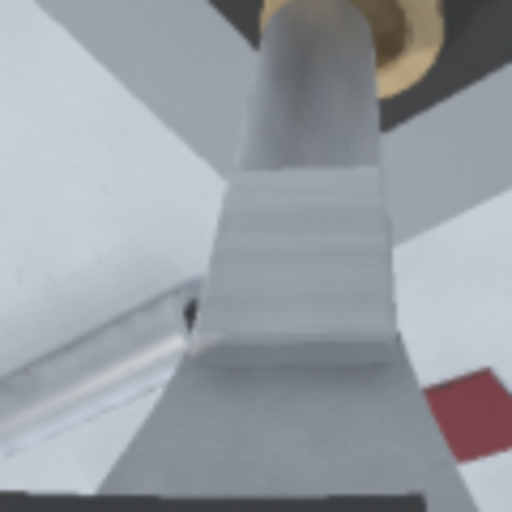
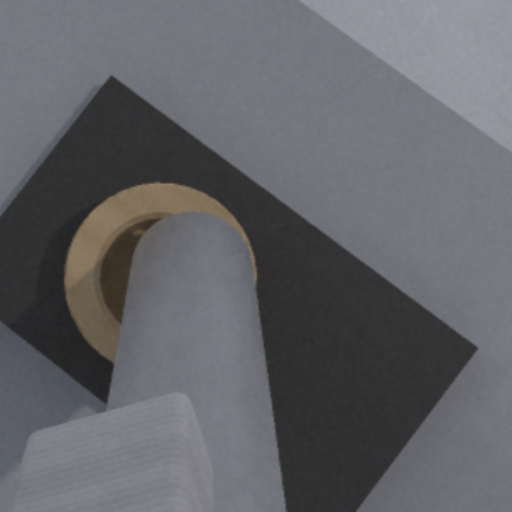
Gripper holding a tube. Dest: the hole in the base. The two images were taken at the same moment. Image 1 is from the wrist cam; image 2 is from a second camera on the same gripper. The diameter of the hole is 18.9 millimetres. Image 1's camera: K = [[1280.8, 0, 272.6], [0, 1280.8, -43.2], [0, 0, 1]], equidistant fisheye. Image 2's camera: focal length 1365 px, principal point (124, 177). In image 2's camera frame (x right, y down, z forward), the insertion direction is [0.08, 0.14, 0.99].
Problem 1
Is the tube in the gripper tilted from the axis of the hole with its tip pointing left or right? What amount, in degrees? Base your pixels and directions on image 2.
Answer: 1 deg left

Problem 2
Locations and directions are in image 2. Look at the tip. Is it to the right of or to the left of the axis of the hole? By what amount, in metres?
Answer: 0.0052 m right

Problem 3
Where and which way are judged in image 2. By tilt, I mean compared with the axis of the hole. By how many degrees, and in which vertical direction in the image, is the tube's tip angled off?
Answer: 21° up

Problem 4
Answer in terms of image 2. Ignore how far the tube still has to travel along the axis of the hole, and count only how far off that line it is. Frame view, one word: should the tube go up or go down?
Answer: down

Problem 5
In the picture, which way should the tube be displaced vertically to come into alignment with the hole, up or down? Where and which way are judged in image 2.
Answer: Down

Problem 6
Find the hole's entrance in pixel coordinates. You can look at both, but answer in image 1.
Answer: (351, 32)

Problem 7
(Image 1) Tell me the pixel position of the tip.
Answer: (317, 47)

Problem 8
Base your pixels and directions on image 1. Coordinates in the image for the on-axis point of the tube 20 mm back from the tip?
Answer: (314, 86)

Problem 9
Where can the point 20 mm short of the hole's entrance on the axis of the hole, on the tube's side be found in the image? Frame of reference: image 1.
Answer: (343, 109)

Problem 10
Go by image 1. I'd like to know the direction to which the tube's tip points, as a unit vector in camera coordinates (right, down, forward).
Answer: [0.05, -0.22, 0.97]

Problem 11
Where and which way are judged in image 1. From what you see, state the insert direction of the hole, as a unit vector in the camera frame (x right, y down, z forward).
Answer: [0.11, -0.54, 0.83]

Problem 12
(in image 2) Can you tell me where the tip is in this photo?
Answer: (192, 270)

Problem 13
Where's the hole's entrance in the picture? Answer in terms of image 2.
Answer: (159, 277)

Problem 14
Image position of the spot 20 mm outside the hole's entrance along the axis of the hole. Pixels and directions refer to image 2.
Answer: (151, 268)

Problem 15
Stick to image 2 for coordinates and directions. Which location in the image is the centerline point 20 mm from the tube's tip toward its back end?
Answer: (191, 311)

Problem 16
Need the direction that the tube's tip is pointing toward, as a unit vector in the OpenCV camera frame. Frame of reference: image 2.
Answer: [0.05, -0.22, 0.97]

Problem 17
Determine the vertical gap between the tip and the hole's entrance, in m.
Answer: 0.0051

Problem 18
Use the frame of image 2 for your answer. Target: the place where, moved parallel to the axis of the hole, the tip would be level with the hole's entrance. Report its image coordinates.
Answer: (193, 272)

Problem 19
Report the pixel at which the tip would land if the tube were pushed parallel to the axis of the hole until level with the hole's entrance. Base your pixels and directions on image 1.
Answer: (320, 29)
